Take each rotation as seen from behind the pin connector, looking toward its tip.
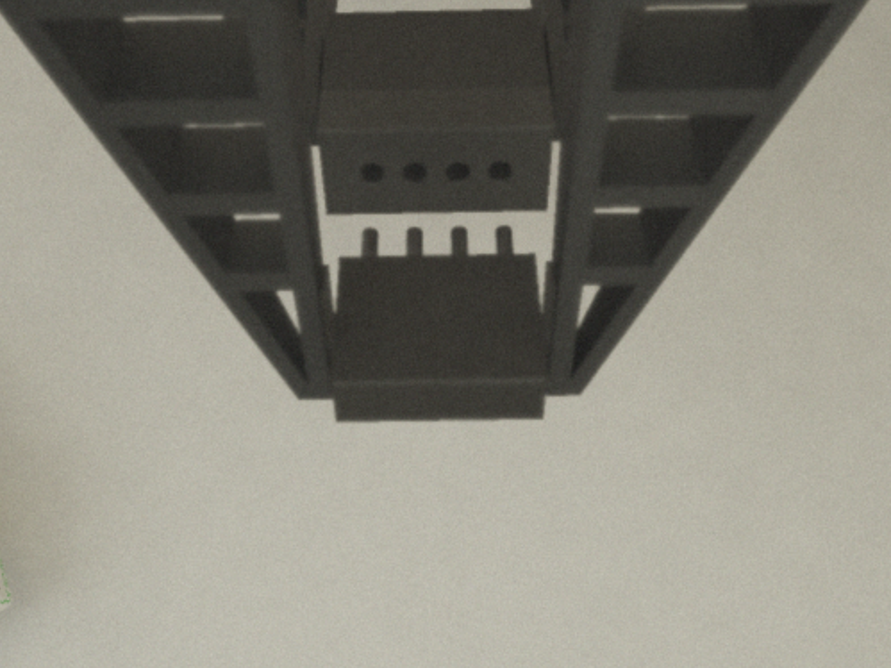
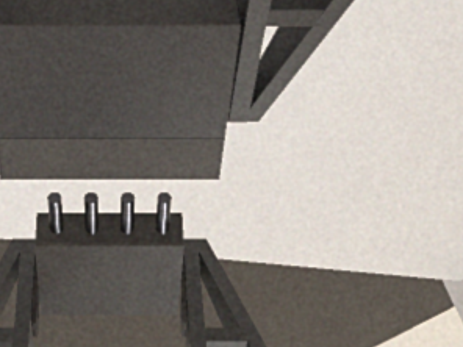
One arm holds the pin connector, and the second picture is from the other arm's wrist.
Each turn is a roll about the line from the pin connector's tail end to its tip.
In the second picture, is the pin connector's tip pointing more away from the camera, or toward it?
Toward
